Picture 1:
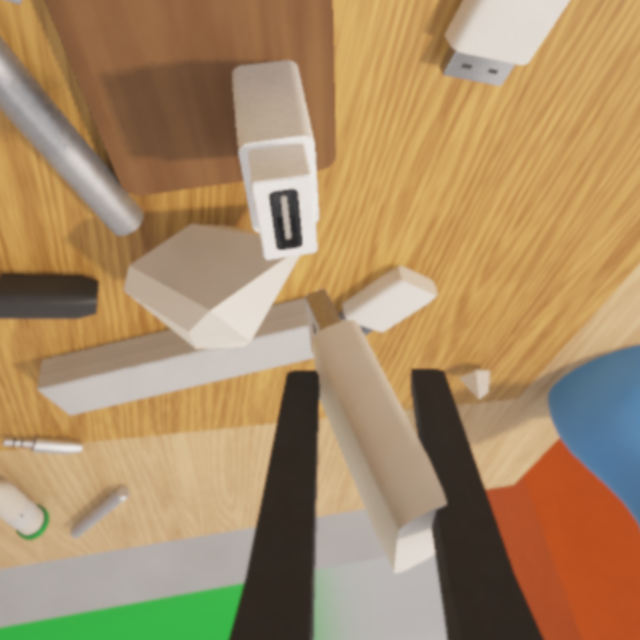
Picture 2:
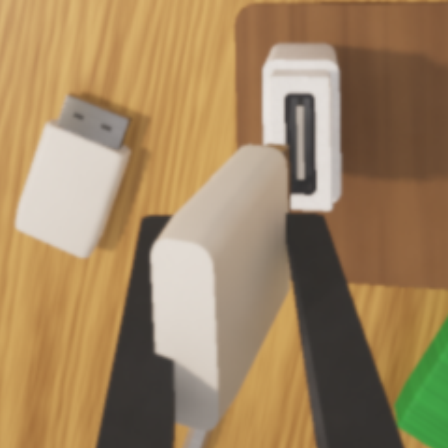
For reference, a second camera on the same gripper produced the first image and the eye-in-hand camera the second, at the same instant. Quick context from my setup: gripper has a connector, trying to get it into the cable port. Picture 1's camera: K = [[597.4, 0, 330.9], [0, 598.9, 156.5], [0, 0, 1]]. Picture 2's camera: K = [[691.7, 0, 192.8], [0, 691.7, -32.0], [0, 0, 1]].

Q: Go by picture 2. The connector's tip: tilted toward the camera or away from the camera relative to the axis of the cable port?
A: toward
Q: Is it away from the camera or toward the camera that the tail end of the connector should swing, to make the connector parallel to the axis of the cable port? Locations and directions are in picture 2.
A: toward
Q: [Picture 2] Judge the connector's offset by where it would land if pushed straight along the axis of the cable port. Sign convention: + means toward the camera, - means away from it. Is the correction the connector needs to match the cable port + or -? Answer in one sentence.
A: The correction is +.
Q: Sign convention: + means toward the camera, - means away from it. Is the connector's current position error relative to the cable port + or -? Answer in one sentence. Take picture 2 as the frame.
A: The error is -.
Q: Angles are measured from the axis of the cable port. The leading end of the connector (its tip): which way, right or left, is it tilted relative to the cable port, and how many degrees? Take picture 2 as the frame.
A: Right, 12°
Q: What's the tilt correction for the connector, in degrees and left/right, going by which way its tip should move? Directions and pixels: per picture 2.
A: 12° left
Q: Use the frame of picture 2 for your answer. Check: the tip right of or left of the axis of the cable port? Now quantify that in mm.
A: 2.7 mm left
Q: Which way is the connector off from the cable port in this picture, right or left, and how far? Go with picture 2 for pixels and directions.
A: Left, 2.7 mm
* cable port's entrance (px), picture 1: (286, 221)
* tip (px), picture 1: (317, 320)
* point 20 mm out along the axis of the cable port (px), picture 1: (298, 296)
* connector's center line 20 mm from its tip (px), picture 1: (360, 412)
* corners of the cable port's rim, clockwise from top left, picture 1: (273, 194), (293, 191), (298, 245), (280, 247)
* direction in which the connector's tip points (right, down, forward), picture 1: [-0.39, -0.60, 0.70]
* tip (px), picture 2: (279, 197)
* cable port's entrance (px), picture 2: (300, 143)
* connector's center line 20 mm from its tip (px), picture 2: (242, 251)
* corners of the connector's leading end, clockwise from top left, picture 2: (266, 142), (289, 144), (292, 252), (269, 249)
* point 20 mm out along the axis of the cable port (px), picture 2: (297, 173)
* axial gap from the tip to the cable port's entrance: 27.2 mm
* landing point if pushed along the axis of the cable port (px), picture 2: (286, 152)
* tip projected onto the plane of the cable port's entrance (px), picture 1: (299, 213)
